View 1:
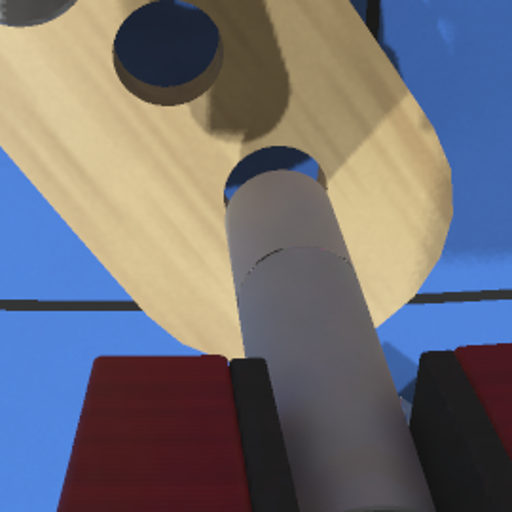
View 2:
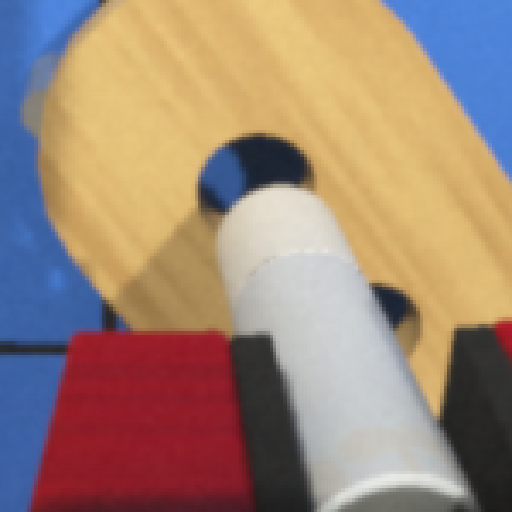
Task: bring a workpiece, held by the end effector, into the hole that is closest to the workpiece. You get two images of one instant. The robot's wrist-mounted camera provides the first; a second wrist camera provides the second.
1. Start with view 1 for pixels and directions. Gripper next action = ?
Swing the workpiece's rear end 2.6° nearer to the camera, pivoting on its tip. Shift the workpiece 1.7 mm further from the camera. Then guide it straight in.

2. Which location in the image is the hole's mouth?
(275, 194)

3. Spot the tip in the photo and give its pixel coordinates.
(278, 216)

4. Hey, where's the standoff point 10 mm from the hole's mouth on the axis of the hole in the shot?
(289, 239)

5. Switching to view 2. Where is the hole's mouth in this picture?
(256, 190)

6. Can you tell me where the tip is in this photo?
(277, 242)

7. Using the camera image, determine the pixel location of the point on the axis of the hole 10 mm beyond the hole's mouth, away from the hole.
(270, 236)

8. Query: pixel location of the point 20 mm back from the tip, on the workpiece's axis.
(316, 351)

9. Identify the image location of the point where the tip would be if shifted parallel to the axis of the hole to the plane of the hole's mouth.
(265, 205)

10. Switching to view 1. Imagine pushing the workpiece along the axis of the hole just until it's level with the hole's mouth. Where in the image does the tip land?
(268, 181)
